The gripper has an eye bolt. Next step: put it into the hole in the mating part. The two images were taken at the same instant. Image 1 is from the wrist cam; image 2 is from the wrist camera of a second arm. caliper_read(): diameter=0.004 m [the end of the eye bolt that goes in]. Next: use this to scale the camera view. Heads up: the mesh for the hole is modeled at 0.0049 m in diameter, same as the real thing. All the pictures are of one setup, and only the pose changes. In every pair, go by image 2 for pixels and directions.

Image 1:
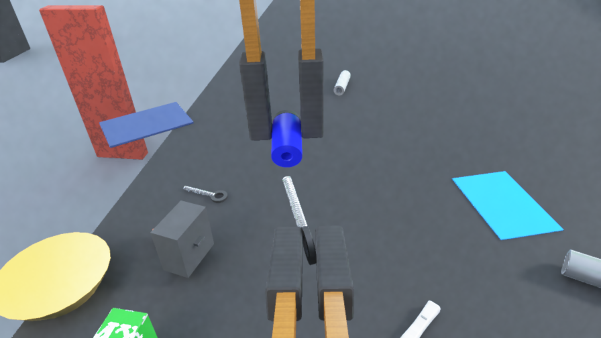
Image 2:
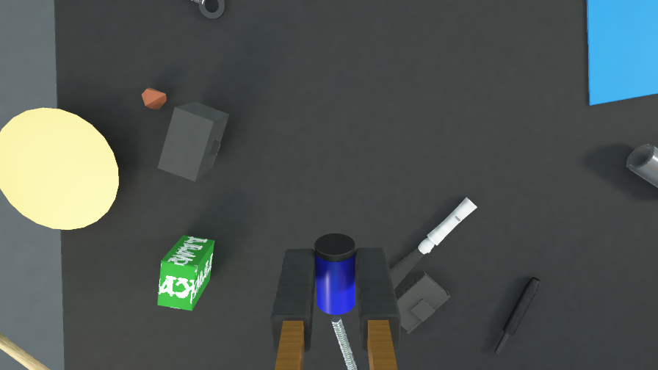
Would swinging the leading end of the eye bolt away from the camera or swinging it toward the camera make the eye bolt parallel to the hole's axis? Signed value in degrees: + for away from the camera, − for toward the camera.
0

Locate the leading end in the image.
[336, 319]

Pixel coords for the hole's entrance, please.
[335, 301]

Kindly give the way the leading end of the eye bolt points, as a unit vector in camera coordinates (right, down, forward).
[-0.26, -0.87, -0.42]

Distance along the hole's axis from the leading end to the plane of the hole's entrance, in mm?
11.0 mm

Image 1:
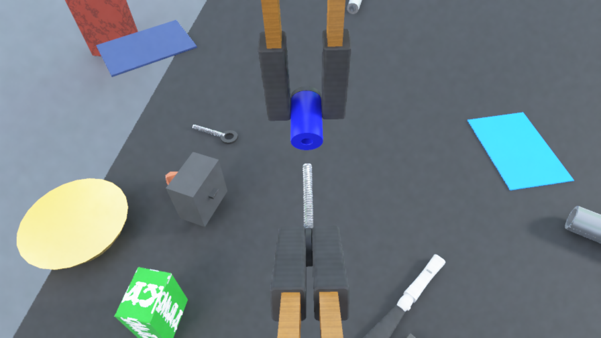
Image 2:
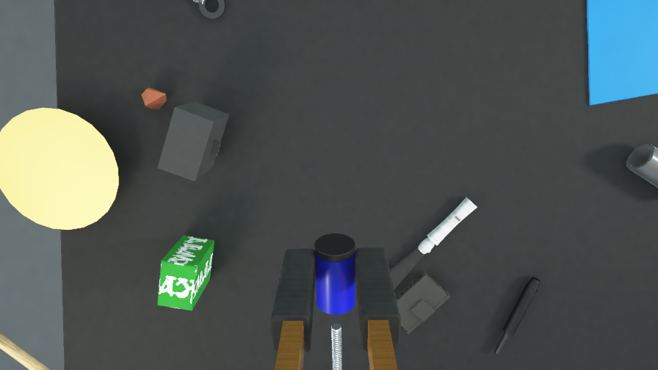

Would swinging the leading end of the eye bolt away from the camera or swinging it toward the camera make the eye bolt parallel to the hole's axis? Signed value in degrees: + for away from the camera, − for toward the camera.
0

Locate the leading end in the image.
[336, 326]

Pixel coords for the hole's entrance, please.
[335, 301]

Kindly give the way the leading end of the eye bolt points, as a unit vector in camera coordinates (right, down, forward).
[-0.02, -0.90, -0.44]

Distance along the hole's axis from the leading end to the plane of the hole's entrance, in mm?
11.9 mm

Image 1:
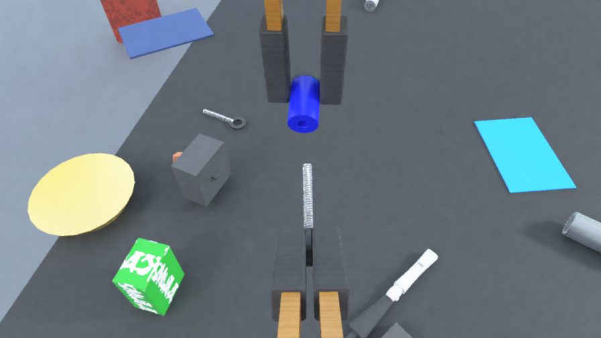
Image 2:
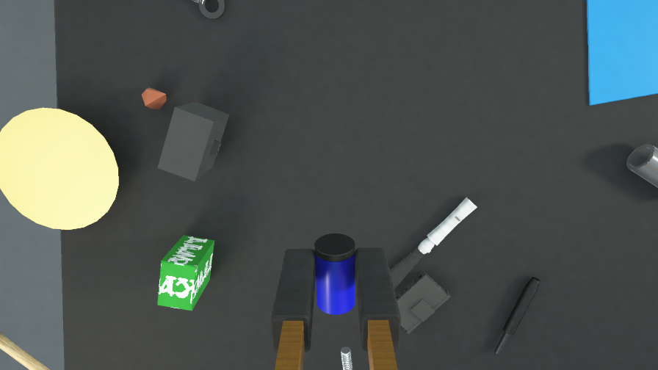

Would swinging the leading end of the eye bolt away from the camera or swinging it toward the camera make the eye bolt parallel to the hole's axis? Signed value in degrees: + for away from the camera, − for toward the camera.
0

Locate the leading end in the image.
[345, 350]

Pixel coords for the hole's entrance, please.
[335, 301]

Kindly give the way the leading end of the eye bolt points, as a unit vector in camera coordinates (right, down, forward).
[-0.10, -0.90, -0.43]

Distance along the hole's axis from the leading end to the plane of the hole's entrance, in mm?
22.3 mm

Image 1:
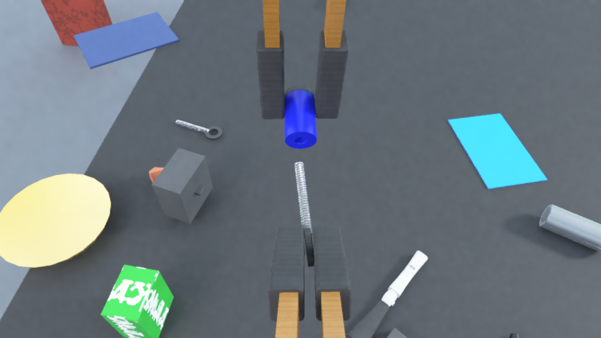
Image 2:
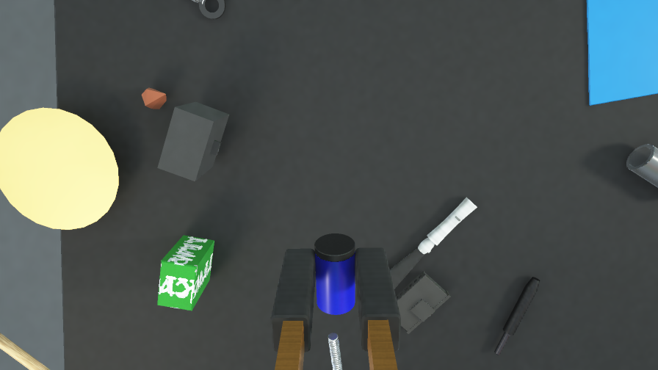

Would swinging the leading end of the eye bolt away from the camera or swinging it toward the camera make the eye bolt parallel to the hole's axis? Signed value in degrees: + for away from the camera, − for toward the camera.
3

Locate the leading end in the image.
[332, 336]

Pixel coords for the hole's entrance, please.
[335, 301]

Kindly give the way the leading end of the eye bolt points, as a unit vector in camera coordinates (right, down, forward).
[-0.11, -0.87, -0.48]

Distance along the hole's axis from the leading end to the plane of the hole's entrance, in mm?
13.6 mm
